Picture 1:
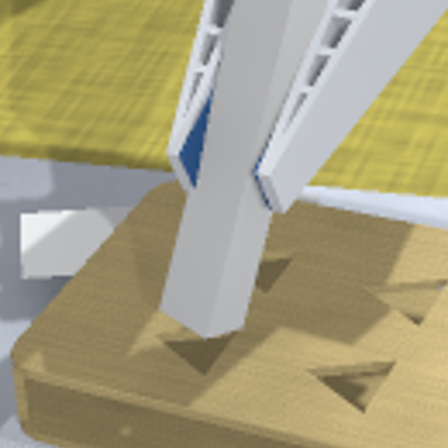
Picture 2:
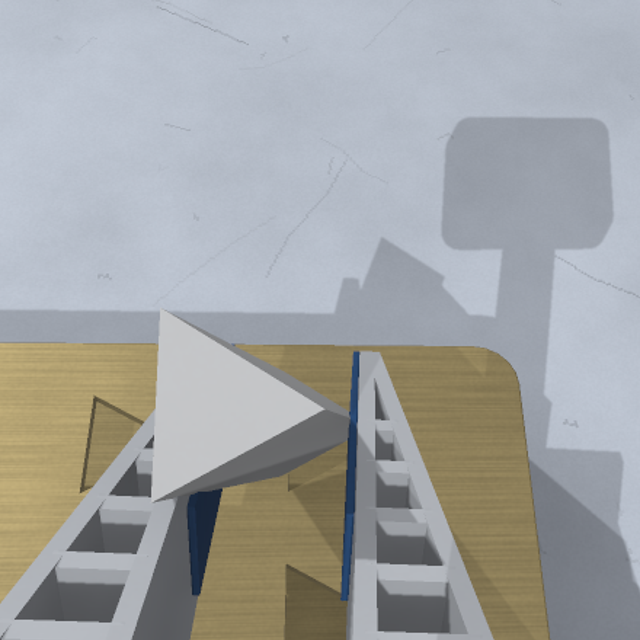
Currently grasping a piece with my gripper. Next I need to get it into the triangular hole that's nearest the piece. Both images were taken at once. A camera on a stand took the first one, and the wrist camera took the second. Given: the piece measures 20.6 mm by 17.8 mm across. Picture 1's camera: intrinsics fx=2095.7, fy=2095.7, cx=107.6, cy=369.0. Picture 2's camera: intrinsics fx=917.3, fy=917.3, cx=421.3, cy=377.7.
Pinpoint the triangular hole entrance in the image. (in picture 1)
(199, 345)

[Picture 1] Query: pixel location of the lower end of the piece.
(202, 325)

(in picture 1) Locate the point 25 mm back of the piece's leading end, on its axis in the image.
(228, 224)

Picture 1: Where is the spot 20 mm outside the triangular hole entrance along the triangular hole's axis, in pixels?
(195, 275)

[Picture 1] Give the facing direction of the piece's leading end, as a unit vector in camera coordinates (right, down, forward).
[-0.23, 0.94, 0.27]

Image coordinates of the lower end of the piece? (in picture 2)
(313, 424)

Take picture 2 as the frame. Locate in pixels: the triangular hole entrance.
(320, 442)

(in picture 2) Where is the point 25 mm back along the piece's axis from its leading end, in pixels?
(294, 421)

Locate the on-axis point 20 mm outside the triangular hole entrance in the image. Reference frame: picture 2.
(320, 394)

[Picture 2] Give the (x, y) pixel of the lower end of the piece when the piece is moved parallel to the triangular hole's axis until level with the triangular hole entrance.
(313, 439)

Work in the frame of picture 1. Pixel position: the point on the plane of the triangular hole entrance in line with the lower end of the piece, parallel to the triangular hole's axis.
(203, 347)

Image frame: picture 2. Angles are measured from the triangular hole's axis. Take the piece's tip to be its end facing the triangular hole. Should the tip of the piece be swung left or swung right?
It should be swung left.

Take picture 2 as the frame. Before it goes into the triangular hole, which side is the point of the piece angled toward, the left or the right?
It's angled toward the right.

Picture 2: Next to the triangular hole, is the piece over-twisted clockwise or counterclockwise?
clockwise

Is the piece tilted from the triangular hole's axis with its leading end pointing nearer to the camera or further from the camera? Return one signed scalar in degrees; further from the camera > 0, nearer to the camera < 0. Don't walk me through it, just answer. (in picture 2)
26

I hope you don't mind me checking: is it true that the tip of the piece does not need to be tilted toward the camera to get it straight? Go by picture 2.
No
